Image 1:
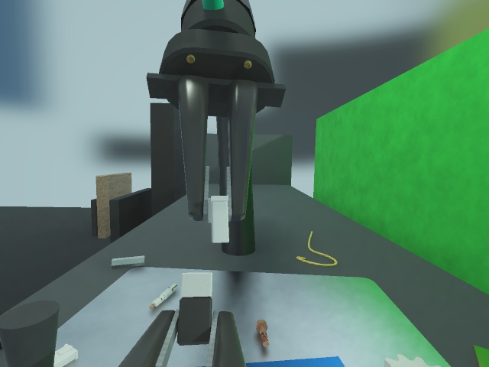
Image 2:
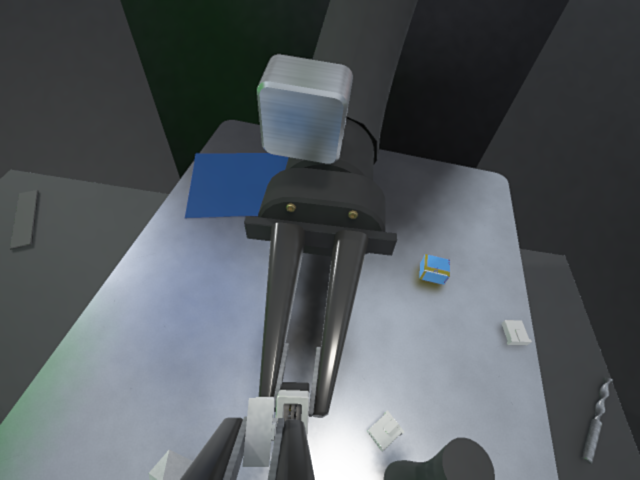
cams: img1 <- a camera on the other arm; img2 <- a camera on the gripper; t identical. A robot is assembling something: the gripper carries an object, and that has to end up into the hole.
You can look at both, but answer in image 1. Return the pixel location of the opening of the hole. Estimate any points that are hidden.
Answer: (197, 273)
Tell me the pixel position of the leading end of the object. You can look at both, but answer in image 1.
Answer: (220, 242)
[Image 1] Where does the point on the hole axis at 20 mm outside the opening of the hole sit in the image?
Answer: (199, 226)
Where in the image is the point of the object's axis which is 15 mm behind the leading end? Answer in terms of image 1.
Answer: (219, 206)
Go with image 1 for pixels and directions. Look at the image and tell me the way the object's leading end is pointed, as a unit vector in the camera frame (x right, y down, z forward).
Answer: [0.05, 0.98, -0.19]
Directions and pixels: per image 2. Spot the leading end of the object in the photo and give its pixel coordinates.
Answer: (263, 422)
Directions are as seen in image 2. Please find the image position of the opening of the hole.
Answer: (291, 426)
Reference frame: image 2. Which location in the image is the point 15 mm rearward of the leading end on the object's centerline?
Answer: (259, 429)
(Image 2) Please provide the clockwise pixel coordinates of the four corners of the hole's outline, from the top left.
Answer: (283, 403), (302, 403), (300, 450), (280, 449)
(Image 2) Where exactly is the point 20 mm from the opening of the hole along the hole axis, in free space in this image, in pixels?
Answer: (287, 449)
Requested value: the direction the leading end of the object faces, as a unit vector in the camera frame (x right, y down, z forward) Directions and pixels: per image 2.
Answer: [-0.09, 0.36, 0.93]
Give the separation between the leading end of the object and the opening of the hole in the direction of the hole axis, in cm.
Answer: 1.2 cm
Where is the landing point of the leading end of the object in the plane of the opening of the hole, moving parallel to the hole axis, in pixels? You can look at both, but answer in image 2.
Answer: (267, 410)
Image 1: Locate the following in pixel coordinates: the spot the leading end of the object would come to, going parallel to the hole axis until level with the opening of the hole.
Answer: (219, 272)
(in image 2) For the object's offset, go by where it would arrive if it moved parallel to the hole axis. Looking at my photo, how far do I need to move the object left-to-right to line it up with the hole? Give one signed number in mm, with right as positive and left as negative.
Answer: +10 mm
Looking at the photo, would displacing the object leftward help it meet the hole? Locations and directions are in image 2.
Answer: No
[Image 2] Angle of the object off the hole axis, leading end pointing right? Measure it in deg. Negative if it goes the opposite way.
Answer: -1
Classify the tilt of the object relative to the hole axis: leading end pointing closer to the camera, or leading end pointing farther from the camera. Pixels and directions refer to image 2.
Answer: farther
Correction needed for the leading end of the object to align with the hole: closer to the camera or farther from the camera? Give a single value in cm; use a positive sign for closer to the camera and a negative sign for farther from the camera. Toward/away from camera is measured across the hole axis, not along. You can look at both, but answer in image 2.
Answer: -0.3
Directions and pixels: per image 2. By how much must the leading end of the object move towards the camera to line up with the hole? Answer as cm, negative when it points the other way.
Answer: -0.3
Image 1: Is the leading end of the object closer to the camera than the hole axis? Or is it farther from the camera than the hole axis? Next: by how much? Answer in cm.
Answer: closer, 0.5 cm
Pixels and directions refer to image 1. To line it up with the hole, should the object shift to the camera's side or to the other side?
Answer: the other side
